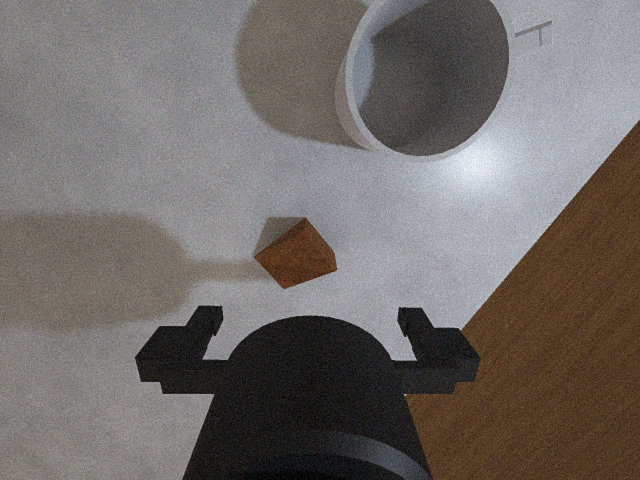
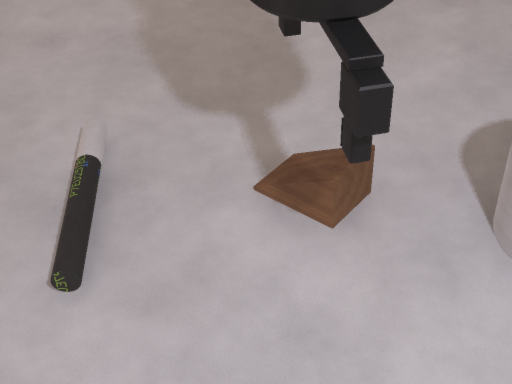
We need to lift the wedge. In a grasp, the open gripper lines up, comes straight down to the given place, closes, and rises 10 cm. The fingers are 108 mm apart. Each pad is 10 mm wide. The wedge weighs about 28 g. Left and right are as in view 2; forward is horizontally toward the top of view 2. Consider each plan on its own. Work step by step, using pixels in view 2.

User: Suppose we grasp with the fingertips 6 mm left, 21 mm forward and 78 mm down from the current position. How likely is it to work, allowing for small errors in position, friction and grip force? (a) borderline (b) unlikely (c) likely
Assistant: Open fingertips: (282, 127) and (328, 236)
Their height above the table: 7 mm
Way in: clear.
The fingers overlap it by 28 mm from their tips.
They meet a corner or a slope.
That's too steep for friction to hold.
Answer: b

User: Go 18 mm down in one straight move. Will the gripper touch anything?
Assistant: Path of the gripper's tip: (318, 84) to (317, 112)
Height above the table: 86 mm to 68 mm
Nothing is in the way.
Answer: No

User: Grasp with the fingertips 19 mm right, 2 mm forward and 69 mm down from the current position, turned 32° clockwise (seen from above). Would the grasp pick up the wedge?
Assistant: Open fingertips: (322, 246) and (369, 132)
Their height above the table: 16 mm
Way in: clear.
The fingers overlap it by 19 mm from their tips.
Width at the pads: 43 mm
Once gripped, the pads press on it about 10° from head-on.
Weight: about 28 g
Center of mass: (323, 180), 17 mm horizontally from the middle of where it's gripped
The pads can hold that.
Answer: Yes
